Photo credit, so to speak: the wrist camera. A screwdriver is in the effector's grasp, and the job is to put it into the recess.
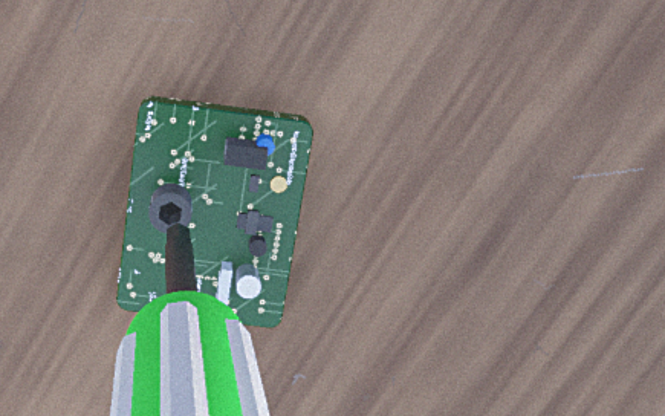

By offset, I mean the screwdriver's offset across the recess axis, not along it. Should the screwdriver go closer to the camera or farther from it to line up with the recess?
Farther
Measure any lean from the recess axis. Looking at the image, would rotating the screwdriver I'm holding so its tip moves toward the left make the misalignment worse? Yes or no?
Yes
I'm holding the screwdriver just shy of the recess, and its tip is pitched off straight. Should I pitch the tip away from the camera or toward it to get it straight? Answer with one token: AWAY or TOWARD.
TOWARD
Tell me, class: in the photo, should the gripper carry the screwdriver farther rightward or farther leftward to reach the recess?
It should carry it farther leftward.
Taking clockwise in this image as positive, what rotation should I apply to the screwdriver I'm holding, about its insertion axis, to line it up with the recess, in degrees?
+7.5°
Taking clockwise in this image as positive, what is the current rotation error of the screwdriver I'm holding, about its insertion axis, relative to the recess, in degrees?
-7.5°
